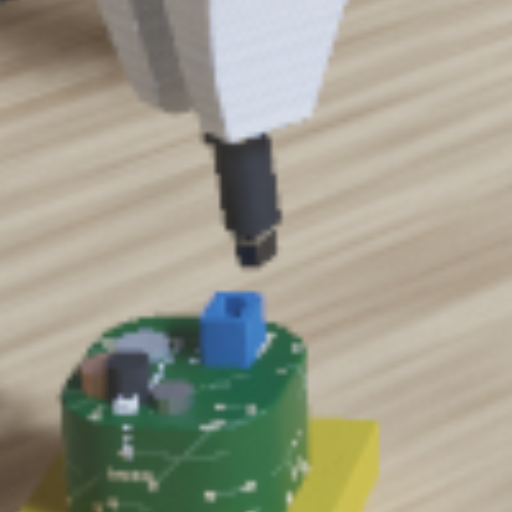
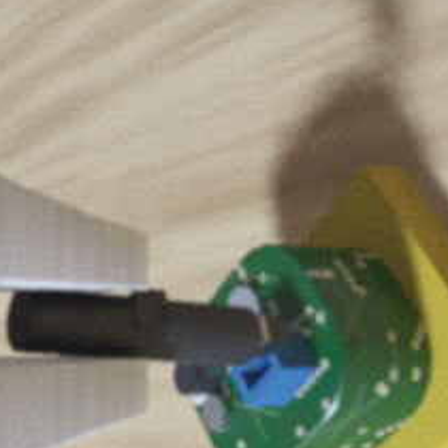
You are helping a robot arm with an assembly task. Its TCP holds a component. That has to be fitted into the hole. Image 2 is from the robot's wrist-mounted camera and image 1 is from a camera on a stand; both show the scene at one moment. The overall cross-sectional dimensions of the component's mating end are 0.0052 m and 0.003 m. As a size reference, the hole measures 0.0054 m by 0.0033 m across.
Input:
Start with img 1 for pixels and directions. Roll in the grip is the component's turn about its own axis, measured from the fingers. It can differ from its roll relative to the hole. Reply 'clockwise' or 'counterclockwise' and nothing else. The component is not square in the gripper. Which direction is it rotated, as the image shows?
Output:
counterclockwise
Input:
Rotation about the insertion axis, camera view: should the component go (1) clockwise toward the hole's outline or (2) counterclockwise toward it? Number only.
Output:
2
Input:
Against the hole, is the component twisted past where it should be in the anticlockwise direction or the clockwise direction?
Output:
clockwise
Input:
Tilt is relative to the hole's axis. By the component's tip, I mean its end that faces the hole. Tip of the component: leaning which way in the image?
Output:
Right
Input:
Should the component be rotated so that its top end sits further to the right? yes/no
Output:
yes
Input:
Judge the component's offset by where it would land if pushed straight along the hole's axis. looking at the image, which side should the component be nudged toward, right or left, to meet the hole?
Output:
left
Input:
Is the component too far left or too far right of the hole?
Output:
right
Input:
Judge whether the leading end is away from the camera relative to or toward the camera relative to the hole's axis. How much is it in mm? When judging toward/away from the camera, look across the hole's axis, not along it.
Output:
away, 7.4 mm
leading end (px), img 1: (258, 261)
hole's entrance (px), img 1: (231, 306)
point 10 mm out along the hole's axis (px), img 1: (228, 232)
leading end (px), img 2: (277, 339)
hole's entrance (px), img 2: (254, 369)
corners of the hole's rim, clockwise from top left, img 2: (260, 346), (271, 366), (249, 391), (239, 371)
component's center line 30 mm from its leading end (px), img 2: (54, 322)
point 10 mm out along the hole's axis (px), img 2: (192, 370)
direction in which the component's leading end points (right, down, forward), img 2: [0.90, 0.07, 0.43]
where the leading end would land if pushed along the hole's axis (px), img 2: (293, 339)
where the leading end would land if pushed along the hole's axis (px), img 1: (259, 279)
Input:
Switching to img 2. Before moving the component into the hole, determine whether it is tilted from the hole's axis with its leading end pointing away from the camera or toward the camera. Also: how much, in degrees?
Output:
toward, 4°
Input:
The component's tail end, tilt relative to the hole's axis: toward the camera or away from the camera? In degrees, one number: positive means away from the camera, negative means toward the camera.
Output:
+4
